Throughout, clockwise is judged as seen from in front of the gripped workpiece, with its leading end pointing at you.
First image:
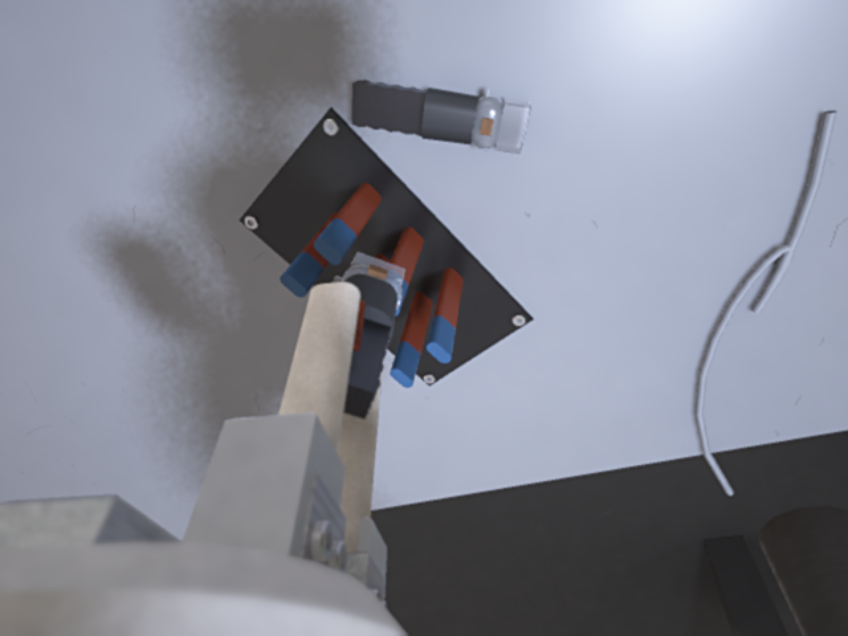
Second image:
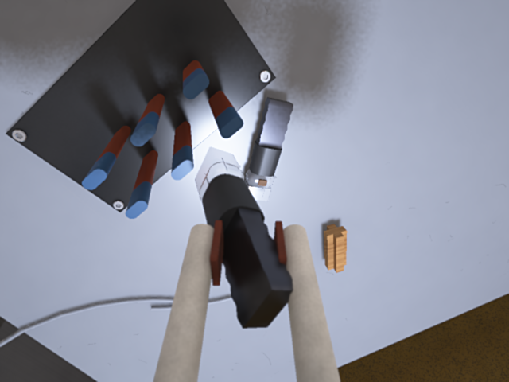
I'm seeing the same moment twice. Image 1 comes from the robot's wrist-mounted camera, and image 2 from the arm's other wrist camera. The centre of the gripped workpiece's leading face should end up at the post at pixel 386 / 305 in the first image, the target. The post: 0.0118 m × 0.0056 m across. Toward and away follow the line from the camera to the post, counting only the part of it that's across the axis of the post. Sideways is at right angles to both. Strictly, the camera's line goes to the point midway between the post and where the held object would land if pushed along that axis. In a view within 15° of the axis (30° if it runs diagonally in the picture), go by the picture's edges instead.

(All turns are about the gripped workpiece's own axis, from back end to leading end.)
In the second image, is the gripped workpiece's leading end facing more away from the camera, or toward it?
Away
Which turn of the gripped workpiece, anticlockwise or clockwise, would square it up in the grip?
Clockwise
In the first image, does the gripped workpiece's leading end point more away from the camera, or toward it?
Away
